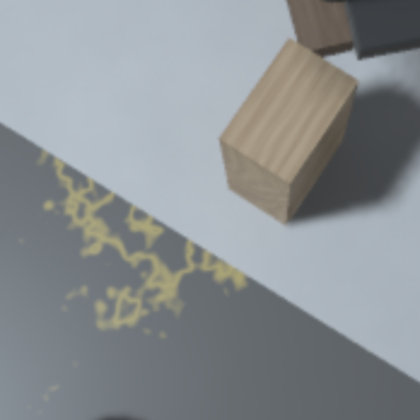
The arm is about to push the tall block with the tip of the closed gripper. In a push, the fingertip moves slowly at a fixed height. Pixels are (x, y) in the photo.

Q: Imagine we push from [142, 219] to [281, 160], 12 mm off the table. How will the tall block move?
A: It slides along with almost no turn.
